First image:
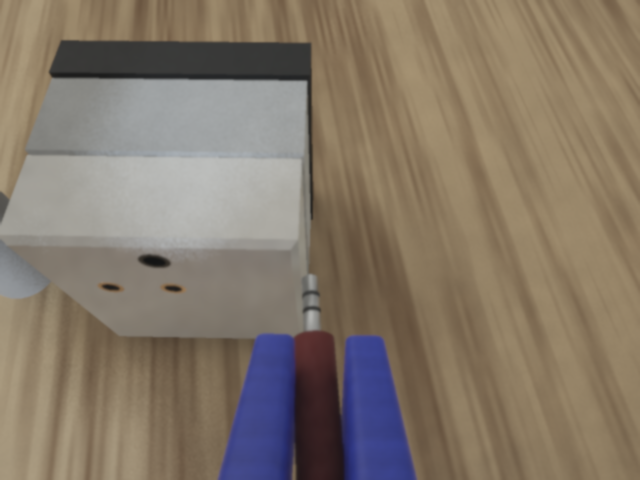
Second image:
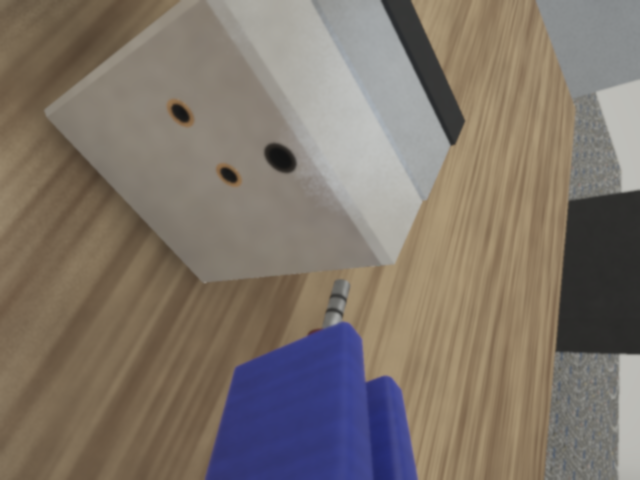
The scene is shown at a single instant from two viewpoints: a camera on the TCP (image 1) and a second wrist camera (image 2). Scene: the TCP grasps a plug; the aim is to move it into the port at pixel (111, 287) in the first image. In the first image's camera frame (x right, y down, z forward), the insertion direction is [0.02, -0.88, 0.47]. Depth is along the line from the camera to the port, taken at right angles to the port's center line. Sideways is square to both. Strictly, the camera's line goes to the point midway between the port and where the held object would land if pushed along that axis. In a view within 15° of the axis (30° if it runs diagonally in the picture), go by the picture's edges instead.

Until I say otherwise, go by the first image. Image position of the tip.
(310, 277)
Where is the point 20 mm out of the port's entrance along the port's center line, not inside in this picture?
(89, 379)
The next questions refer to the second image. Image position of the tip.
(342, 282)
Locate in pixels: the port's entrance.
(180, 113)
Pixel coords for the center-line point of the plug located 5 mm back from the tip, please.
(337, 302)
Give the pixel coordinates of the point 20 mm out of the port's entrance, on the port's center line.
(102, 185)
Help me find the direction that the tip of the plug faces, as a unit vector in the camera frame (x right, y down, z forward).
[0.24, -0.71, 0.66]
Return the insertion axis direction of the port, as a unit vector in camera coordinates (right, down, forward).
[0.42, -0.70, 0.58]
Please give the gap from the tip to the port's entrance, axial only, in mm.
0.4 mm
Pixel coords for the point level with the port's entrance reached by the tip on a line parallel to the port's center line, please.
(343, 281)
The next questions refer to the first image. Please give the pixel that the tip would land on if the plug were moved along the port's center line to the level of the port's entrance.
(310, 275)
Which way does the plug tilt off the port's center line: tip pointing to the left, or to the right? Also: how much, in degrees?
left, 1°
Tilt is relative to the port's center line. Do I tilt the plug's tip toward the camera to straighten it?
Yes.
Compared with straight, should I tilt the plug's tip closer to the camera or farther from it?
Closer to the camera.
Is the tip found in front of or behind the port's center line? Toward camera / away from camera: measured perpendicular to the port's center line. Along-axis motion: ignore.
in front
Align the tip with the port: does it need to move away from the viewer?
yes
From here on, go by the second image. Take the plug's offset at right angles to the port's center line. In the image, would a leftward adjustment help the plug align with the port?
Yes
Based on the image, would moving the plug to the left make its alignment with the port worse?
No
